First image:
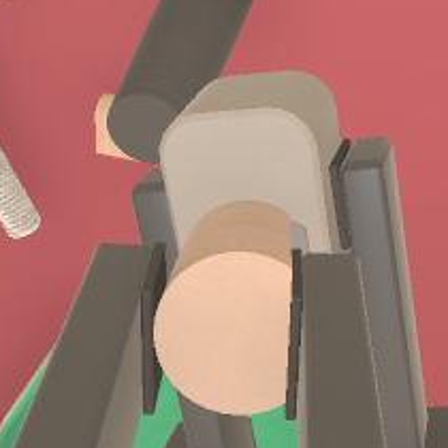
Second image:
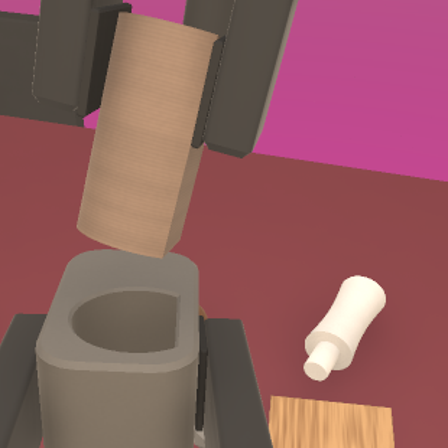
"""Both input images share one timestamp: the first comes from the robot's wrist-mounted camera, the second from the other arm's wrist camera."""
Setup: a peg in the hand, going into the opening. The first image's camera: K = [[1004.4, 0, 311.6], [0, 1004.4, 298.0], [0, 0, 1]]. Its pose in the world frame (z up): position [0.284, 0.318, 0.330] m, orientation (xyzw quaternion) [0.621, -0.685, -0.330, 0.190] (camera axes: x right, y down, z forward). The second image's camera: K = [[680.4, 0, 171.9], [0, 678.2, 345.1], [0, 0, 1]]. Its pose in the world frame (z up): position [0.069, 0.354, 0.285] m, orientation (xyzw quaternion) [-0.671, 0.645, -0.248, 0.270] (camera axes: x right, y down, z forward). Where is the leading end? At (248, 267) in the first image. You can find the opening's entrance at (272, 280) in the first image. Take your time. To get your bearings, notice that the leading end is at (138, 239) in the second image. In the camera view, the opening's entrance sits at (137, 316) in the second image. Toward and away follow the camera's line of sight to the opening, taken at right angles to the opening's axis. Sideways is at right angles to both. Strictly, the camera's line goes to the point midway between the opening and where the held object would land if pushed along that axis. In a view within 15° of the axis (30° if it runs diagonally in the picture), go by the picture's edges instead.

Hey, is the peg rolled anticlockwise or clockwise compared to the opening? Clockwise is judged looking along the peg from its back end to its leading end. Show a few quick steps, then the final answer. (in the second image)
Across its leading end, its midline runs from (92, 226) to (184, 252)
Matched to the opening, that would run from (90, 227) to (185, 250)
So it's rolled about 10° clockwise
=> Clockwise

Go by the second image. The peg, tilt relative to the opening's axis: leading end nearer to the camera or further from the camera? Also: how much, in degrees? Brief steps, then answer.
If it were straight, the peg would be seen about 68° from end-on
It's seen about 78° from end-on
Its back end leans 78 - 68 = 10° further from the camera, so its leading end points nearer to the camera
=> 10° nearer

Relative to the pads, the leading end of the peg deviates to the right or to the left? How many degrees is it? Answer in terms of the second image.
0°

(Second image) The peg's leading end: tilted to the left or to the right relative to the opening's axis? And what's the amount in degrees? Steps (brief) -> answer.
Leading end at (138, 239)
30 mm back along its center line: (175, 76)
If it were straight, that would be at (138, 73)
The difference has a component of 37.9 px to the right
At about 5.77 px/mm, that's 37.9 / 5.77 = 6.6 mm
Its back end leans asin(6.6 / 30) = 13° that way, so its leading end points to the left
=> 13° left

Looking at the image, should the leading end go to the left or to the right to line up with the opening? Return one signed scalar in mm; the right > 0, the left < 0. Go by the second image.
0.0

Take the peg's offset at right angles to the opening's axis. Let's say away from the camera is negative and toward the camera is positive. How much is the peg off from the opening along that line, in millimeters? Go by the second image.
-8.6 mm

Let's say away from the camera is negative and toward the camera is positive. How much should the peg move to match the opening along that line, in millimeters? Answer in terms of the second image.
+8.6 mm
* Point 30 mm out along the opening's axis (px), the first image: (237, 362)
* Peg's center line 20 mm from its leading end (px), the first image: (244, 299)
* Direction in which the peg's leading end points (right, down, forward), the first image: [-0.03, -0.28, 0.96]
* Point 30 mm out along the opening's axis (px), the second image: (138, 160)
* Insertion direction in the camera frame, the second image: [-0.03, 0.86, 0.51]
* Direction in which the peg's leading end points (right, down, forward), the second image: [-0.24, 0.91, 0.35]
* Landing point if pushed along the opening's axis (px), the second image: (137, 296)
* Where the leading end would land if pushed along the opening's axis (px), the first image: (262, 238)
